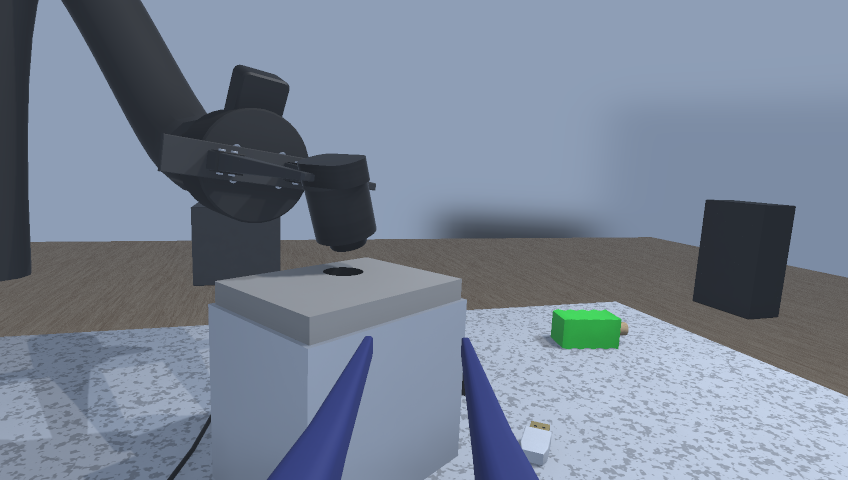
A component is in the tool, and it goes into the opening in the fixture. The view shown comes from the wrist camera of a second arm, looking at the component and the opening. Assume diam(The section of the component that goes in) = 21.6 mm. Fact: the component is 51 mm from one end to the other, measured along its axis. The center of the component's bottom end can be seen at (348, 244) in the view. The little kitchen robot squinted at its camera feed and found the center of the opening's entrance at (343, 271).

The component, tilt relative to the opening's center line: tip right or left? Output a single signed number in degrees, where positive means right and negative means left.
+12
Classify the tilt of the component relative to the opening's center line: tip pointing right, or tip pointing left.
Right
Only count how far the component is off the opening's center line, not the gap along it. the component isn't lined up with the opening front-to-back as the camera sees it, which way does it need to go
forward, toward the camera
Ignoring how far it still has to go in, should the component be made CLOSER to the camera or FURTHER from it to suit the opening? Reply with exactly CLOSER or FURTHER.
CLOSER
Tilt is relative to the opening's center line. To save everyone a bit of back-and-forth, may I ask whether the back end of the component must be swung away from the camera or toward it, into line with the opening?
Away
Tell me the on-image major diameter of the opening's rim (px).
41
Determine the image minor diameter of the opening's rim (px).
9
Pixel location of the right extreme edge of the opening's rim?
(363, 271)
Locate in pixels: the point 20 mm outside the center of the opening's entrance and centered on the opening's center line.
(344, 236)
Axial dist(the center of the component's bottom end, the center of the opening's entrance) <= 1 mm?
No
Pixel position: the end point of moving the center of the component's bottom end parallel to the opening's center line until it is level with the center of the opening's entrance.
(348, 267)
